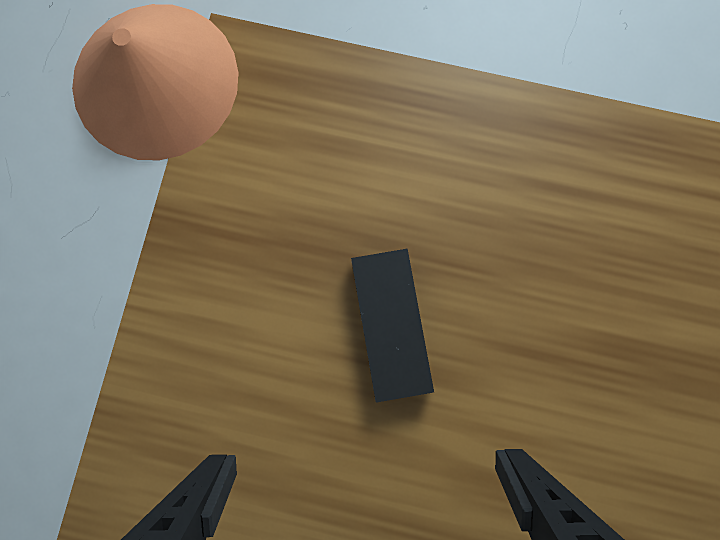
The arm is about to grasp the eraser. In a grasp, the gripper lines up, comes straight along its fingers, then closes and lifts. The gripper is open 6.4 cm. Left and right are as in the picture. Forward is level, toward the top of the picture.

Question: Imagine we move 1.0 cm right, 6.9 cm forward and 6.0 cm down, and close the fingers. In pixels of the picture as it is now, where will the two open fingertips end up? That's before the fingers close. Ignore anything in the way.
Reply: (306, 239) and (478, 235)

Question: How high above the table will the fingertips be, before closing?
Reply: 2.1 cm

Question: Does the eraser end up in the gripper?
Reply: No.
